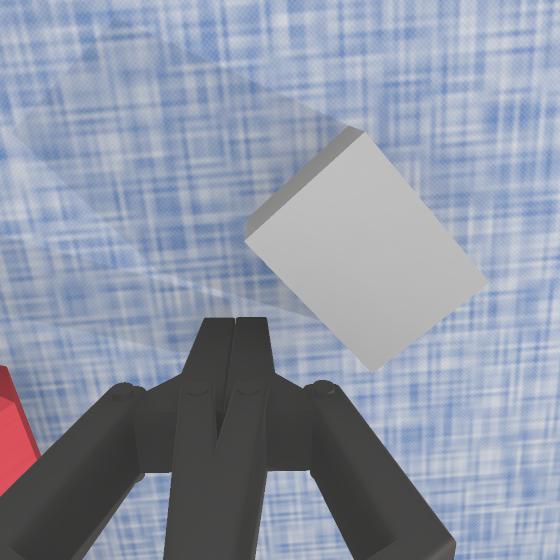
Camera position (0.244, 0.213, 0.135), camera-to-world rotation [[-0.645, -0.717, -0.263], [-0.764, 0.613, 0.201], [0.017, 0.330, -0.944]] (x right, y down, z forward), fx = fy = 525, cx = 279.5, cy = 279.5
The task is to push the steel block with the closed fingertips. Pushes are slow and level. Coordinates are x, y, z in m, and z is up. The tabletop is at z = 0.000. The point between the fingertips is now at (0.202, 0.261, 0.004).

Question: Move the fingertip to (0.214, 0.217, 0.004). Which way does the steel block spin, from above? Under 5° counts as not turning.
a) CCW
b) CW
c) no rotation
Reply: b

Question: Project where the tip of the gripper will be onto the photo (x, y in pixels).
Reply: (334, 204)

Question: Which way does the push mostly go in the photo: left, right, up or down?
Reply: up
